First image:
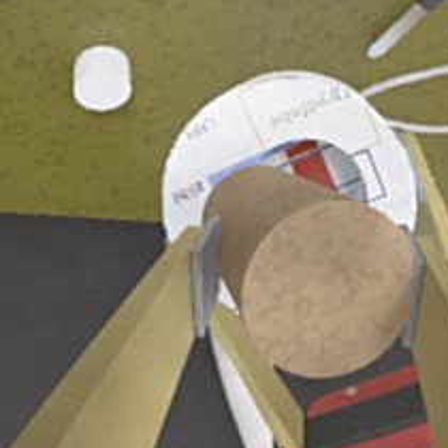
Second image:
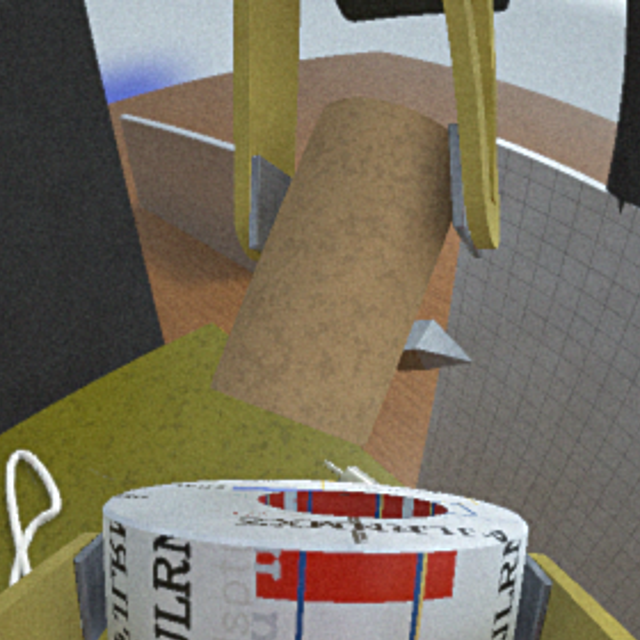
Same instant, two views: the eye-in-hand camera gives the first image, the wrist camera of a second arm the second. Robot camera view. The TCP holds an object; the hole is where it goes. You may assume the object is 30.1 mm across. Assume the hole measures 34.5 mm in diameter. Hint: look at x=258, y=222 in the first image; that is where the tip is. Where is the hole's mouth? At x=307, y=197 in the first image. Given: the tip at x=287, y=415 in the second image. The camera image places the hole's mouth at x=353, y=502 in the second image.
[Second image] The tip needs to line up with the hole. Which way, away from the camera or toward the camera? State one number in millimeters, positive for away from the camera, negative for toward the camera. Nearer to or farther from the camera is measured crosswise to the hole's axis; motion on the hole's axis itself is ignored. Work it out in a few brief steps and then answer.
The second image: tip at x=287, y=415, hole at x=353, y=502
The first image: tip at x=258, y=222, hole at x=307, y=197
Let g be the gap along the axis, d the offset away from the second image's camera, and s the offset to the right in the second image
s ≈ -12.3 mm
In the second image it looks 15.1 mm out along the axis: 0.99 g + 0.13 d + 0.01 s = 15.1
In the first image it looks 7.1 mm out along the axis: 0.28 g - 0.86 d - 0.43 s = 7.1
Solving: g = 15.0 mm, d = 2.8 mm
Answer: -2.8
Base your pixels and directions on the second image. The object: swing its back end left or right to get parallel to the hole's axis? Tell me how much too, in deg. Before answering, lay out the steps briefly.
Tip at x=287, y=415
50 mm back along its center line: x=381, y=176
If it were straight, that would be at x=293, y=162
The difference has a component of 88.8 px right
At about 5.35 px/mm, that's 88.8 / 5.35 = 16.6 mm
Its back end leans asin(16.6 / 50) = 19° that way, so its tip points left
Answer: left, 19°
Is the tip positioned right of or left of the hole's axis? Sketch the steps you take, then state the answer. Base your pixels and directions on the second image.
Tip at x=287, y=415, hole at x=353, y=502
Gap along the axis ≈ 14.9 mm
Pushed straight in, it lands at x=285, y=497
Its miss has a component of 67.8 px left
Scale that way ≈ 5.5 px/mm
Offset = 67.8 / 5.5 = 12.3 mm
Answer: left
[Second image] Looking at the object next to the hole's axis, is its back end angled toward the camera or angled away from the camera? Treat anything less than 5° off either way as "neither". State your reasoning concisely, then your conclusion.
If it were straight, the object would be seen about 91° from end-on
It's seen about 89° from end-on
Its back end leans 91 - 89 = 2° toward the camera, so its tip points away from the camera
Answer: neither
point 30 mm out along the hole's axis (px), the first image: x=305, y=234
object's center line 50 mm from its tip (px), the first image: x=318, y=278
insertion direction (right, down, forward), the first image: [0.10, -0.35, 0.93]
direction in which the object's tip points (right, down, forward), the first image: [-0.21, -0.22, 0.95]
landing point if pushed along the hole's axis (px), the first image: x=263, y=205
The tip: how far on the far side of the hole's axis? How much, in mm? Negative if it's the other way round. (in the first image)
4.6
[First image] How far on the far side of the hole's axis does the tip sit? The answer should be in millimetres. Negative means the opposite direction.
4.6
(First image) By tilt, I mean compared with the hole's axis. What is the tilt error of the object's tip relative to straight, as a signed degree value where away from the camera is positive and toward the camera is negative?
+11°
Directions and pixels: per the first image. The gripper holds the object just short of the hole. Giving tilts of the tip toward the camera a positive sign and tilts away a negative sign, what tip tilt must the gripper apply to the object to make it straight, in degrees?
+11°
